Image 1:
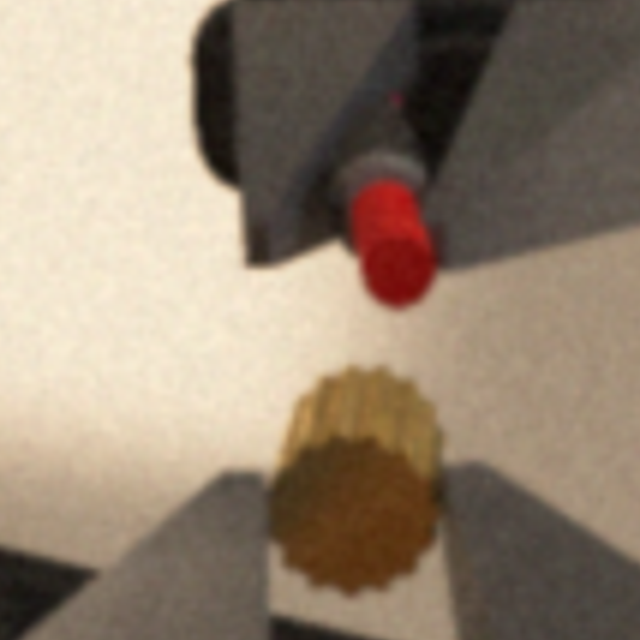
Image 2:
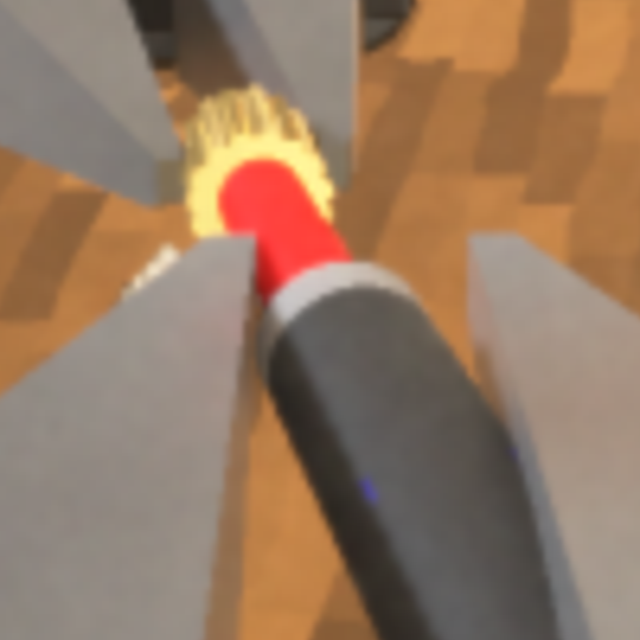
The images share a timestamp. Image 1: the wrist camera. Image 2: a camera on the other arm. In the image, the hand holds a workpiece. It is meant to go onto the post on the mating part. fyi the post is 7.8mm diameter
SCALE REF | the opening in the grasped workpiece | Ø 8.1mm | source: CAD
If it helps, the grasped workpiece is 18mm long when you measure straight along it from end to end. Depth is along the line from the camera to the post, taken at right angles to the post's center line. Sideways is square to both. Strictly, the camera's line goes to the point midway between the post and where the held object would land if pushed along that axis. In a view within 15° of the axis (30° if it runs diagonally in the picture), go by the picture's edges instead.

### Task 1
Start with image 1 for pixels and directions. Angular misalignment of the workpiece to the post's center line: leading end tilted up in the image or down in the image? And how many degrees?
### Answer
up, 3 degrees
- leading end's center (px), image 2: [260, 202]
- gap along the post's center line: 24.8 mm
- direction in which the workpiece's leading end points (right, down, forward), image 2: [0.12, 0.30, -0.95]
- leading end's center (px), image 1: [364, 438]
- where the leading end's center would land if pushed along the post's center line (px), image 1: [355, 364]
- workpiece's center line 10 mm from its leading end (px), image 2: [251, 173]
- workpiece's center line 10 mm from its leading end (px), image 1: [357, 479]
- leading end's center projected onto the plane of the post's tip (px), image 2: [313, 297]
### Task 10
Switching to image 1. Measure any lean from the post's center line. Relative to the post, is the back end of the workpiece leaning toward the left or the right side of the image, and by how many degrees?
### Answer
Toward the left side, 6 degrees
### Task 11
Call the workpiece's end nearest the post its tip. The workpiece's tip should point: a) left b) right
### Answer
a
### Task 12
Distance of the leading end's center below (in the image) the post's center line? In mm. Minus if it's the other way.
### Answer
9.7
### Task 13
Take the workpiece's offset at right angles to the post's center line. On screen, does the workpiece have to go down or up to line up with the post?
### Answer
Up
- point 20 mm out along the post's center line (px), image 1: [410, 322]
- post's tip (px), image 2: [261, 199]
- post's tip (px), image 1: [398, 273]
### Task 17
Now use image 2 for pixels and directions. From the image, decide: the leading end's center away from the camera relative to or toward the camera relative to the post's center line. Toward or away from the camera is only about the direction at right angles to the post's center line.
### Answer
away
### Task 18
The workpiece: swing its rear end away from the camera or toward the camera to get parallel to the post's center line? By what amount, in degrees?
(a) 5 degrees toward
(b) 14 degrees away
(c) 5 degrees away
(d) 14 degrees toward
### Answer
a
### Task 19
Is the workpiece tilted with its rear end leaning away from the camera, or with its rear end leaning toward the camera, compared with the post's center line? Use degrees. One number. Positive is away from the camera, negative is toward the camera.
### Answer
5
